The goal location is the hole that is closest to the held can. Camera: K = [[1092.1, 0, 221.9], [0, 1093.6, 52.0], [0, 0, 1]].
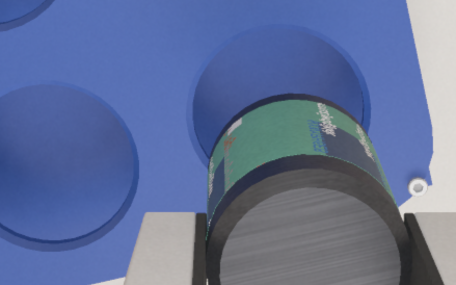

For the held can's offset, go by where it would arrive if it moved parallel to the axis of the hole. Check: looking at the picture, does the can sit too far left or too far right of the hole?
Too far right
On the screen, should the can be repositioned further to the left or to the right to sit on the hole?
It should be repositioned further to the left.
